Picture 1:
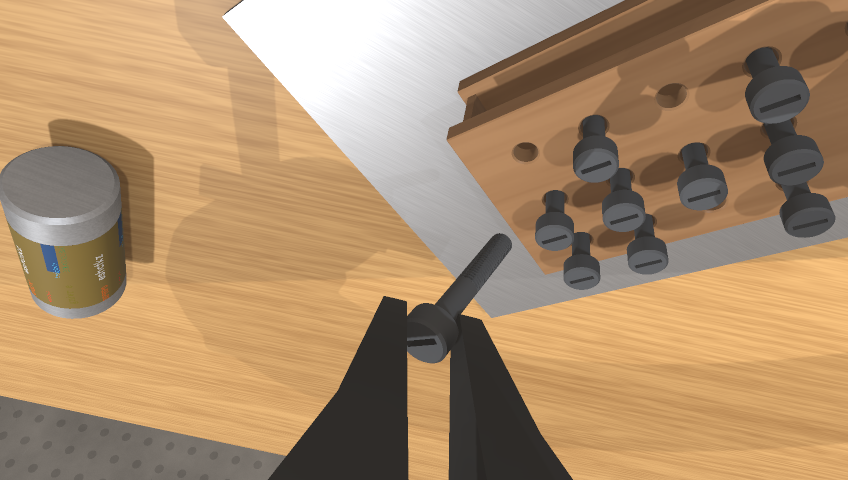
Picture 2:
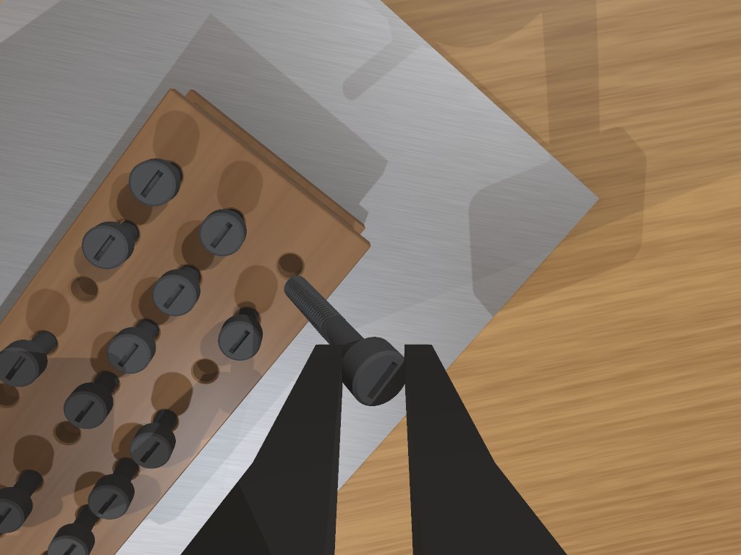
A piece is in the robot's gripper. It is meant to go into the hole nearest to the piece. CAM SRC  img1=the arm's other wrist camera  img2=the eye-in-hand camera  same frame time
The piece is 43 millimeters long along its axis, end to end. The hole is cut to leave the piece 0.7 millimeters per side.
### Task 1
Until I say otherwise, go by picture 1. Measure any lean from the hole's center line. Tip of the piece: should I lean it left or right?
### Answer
Left.
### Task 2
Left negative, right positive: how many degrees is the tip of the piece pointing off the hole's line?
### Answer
18.8°
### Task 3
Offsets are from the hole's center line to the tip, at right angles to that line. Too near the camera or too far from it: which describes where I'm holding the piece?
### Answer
Too far from it.
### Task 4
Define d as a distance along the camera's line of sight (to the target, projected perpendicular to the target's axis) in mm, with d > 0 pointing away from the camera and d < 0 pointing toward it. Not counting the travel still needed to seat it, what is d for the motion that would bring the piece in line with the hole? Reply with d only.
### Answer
-2.8
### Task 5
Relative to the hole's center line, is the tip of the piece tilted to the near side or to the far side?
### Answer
Far side
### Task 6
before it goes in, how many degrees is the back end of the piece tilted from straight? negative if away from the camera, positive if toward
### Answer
+15.9°
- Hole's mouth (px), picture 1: [525, 153]
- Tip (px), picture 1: [501, 242]
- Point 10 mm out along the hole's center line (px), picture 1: [524, 175]
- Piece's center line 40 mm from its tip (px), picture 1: [428, 333]
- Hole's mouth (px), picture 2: [290, 266]
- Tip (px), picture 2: [295, 286]
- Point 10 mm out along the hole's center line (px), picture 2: [288, 275]
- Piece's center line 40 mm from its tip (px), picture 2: [373, 371]
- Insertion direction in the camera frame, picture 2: [-0.08, -0.27, 0.96]
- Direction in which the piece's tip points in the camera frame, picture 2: [-0.46, -0.37, 0.81]
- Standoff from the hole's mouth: 33.9 mm
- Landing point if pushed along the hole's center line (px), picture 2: [300, 252]
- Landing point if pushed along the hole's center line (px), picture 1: [510, 159]
